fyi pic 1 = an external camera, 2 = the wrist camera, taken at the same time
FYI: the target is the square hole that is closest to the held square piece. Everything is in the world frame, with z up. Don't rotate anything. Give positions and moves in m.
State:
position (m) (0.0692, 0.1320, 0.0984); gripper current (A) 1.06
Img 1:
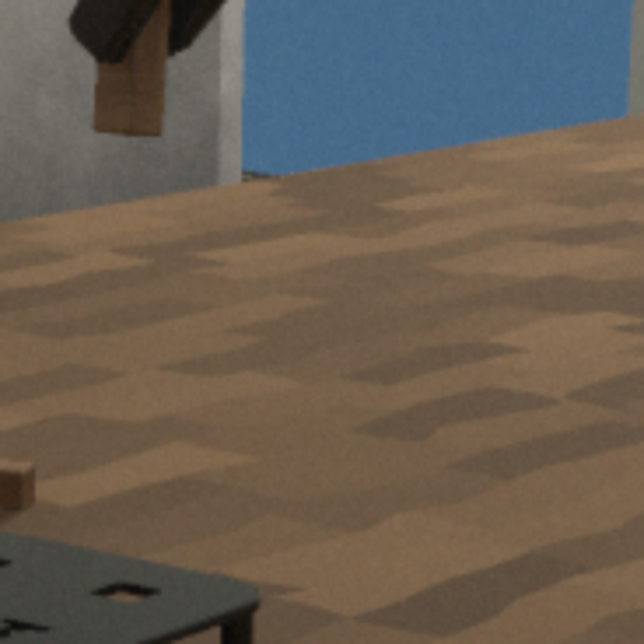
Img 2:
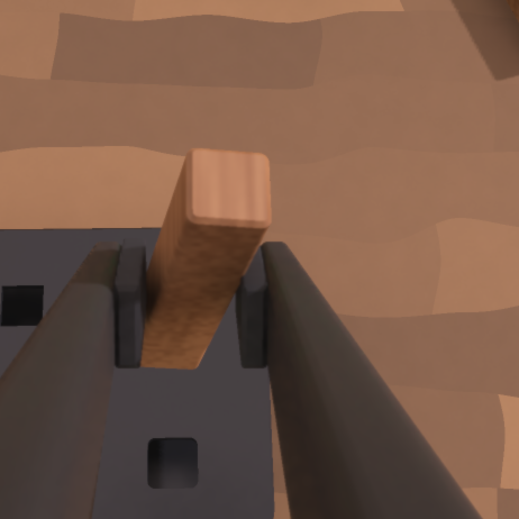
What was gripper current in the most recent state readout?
1.06 A
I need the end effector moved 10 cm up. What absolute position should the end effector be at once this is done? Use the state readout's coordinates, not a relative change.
(0.0692, 0.1320, 0.1984)
